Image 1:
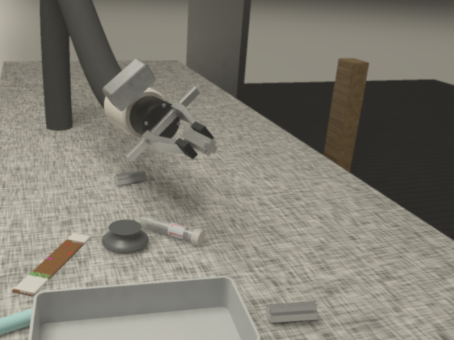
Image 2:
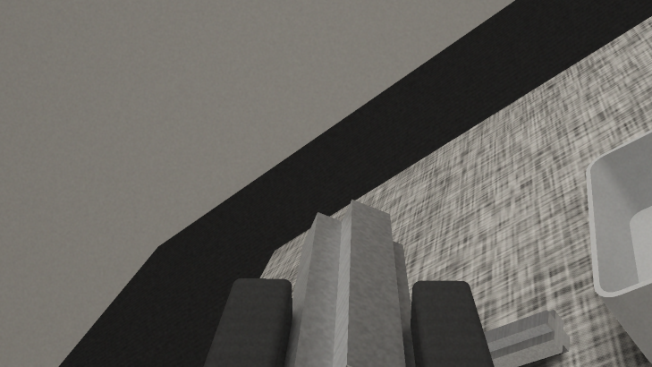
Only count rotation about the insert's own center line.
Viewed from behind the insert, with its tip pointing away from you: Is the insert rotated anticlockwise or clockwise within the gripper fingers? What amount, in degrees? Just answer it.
22° clockwise
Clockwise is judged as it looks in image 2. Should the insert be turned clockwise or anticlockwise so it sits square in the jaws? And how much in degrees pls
22° anticlockwise
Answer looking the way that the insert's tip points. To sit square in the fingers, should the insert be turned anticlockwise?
yes
